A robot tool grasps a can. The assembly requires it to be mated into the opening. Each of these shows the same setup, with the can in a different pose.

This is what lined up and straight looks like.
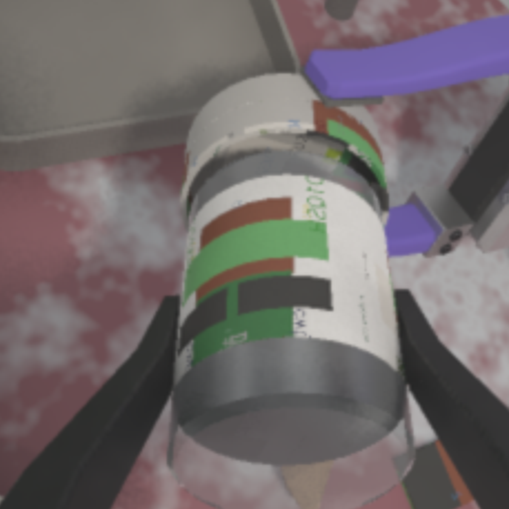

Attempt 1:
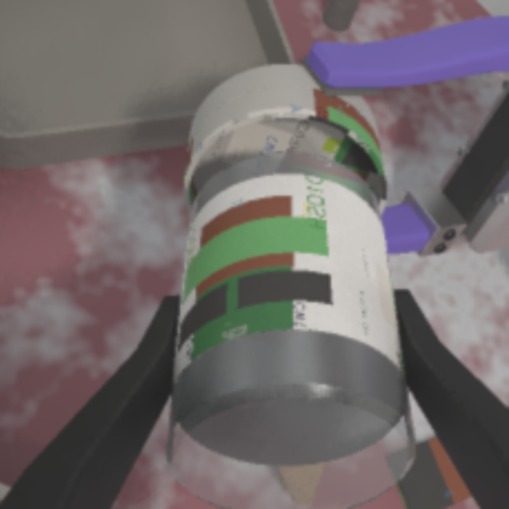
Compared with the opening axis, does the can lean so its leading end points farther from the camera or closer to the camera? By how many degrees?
0°
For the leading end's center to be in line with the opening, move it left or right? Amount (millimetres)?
0.2 mm right

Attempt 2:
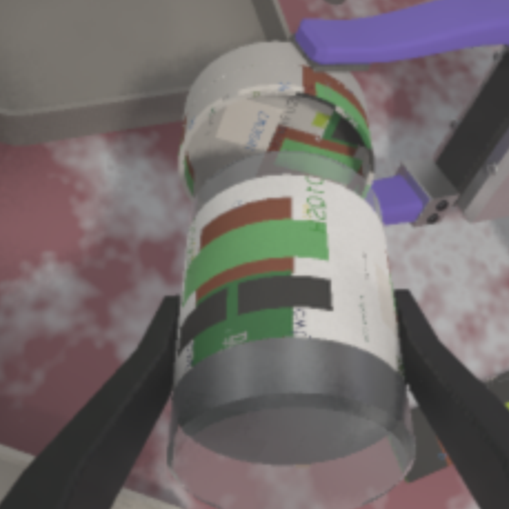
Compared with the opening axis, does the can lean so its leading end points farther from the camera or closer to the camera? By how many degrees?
0°
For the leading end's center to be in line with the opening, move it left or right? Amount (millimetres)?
2.2 mm left

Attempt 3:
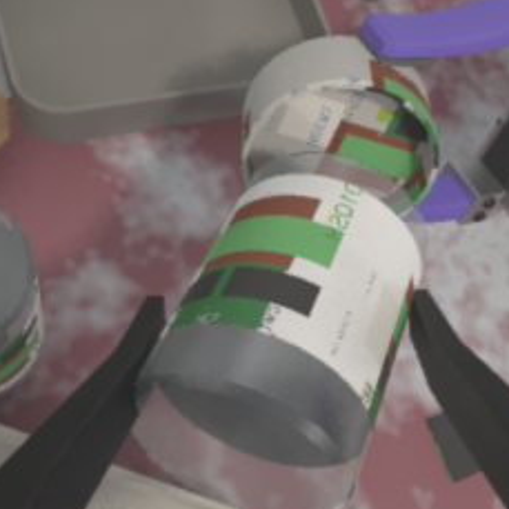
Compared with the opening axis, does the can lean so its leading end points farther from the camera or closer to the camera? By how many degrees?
2° farther
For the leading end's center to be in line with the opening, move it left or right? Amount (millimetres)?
2.8 mm right

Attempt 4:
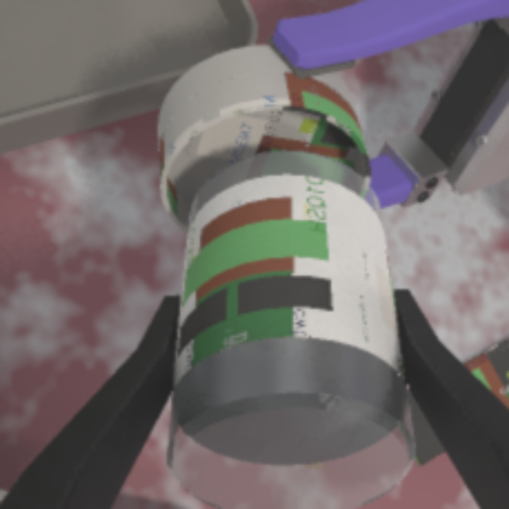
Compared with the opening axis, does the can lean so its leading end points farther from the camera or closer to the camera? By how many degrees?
5° farther
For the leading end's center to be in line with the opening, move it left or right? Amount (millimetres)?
3.5 mm left

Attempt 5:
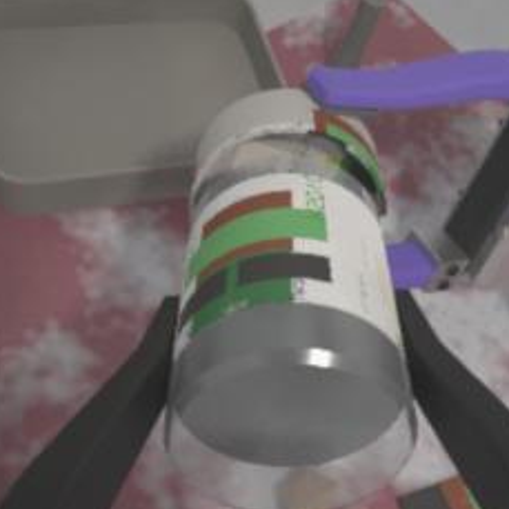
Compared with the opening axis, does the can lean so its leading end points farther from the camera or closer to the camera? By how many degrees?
0°
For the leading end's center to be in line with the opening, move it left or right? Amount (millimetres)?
0.7 mm right

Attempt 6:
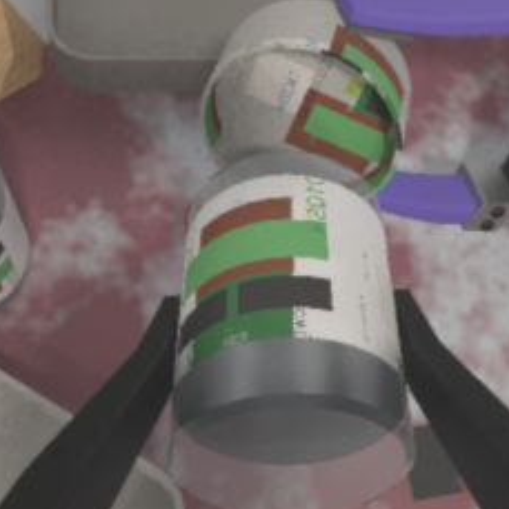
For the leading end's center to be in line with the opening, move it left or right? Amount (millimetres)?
3.6 mm left

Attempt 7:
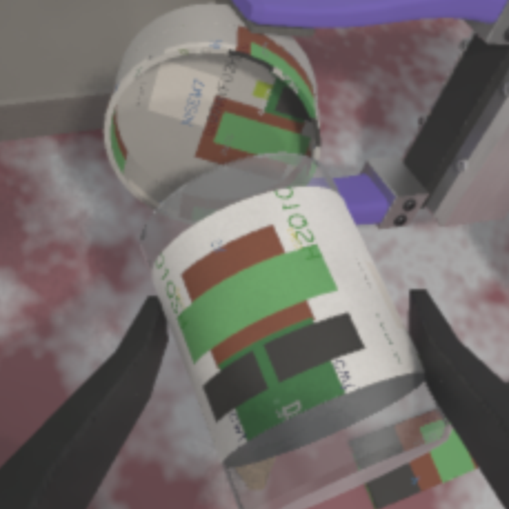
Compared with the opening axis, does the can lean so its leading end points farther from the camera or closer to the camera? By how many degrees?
23° closer
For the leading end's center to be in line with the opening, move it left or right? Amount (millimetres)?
6.7 mm left
